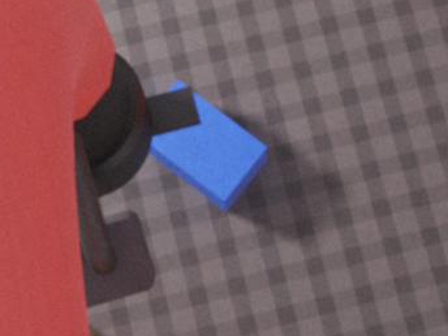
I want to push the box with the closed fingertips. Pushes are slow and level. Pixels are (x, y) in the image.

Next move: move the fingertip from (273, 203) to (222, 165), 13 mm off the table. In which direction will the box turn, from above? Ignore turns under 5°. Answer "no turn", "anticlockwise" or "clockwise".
no turn
